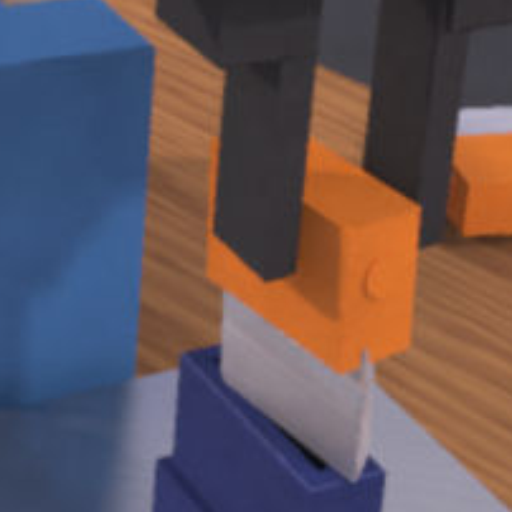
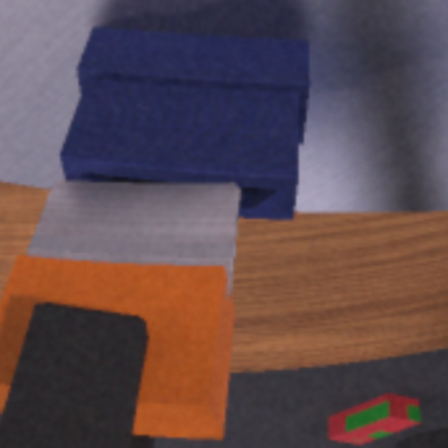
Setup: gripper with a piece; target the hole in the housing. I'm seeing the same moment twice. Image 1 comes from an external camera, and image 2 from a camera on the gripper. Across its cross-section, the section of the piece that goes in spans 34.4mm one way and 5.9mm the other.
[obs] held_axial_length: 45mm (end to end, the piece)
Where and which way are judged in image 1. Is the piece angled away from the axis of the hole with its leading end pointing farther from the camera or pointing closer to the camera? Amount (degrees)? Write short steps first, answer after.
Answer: Leading end at (300, 424)
30 mm back along its center line: (308, 258)
If it were straight, that would be at (317, 256)
The difference has a component of 3.1 px closer to the camera
At about 3.26 px/mm, that's 3.1 / 3.26 = 1.0 mm
Its rear end leans asin(1.0 / 30) = 2° that way, so its leading end points farther from the camera
So: 2 degrees farther
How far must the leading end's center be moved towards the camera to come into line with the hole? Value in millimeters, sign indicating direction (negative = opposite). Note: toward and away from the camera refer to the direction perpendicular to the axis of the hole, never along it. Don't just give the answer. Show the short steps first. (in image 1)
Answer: Image 1: leading end at (300, 424), hole at (279, 408)
Image 2: leading end at (147, 193), hole at (178, 193)
Let g be the gap along the axis, d the offset away from image 1's camera, and s the offset to the right in image 1
s ≈ 3.4 mm
In image 1 it looks -2.1 mm out along the axis: 0.84 g + 0.55 d = -2.1
In image 2 it looks -5.4 mm across the axis (right is positive): 0.9 d - 0.43 s = -5.4
Solving: g = 0.4 mm, d = -4.4 mm
So: -4.4
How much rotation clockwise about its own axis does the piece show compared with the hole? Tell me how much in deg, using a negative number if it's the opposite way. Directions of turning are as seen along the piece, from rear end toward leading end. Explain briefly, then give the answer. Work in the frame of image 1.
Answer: Across its leading end, its midline runs from (285, 430) to (314, 418)
Matched to the hole, that would run from (284, 428) to (315, 419)
So it's rolled about 8° counterclockwise
So: -8
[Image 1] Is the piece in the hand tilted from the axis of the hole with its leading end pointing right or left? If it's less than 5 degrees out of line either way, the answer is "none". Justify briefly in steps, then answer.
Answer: Leading end at (300, 424)
30 mm back along its center line: (308, 258)
If it were straight, that would be at (317, 256)
The difference has a component of 8.6 px left
At about 6.7 px/mm, that's 8.6 / 6.7 = 1.3 mm
Its rear end leans asin(1.3 / 30) = 2° that way, so its leading end points right
So: none
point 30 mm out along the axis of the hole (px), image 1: (296, 242)
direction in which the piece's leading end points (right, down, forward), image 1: [-0.04, 0.89, 0.45]
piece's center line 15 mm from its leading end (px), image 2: (132, 257)
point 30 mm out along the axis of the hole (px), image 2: (153, 338)
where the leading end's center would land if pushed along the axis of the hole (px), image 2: (147, 191)
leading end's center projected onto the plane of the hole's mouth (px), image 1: (299, 426)
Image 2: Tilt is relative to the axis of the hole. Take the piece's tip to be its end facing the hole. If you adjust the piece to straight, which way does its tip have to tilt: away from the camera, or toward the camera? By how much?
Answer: Toward the camera, 3 degrees
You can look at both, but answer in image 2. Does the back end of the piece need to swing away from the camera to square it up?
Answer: Yes
